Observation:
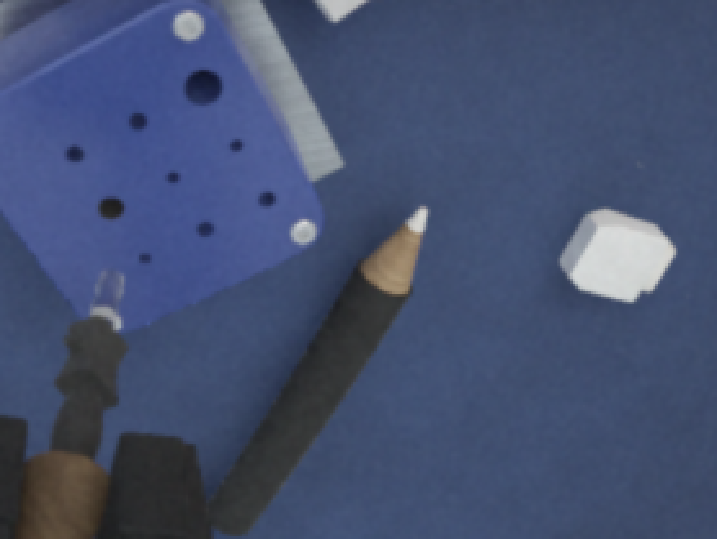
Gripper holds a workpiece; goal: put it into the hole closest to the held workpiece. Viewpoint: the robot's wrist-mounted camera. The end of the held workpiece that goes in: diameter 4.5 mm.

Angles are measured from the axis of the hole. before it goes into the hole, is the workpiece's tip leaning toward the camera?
yes

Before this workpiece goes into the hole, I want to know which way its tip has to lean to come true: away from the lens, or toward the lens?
Away from the lens

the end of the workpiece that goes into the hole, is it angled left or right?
right

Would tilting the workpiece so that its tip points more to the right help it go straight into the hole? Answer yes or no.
no

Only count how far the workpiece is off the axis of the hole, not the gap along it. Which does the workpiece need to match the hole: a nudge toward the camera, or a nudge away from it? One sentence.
It needs a nudge toward the camera.

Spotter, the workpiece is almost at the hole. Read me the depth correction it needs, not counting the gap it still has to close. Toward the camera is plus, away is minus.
+1 mm

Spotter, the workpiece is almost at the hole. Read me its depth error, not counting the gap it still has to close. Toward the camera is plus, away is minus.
-1 mm
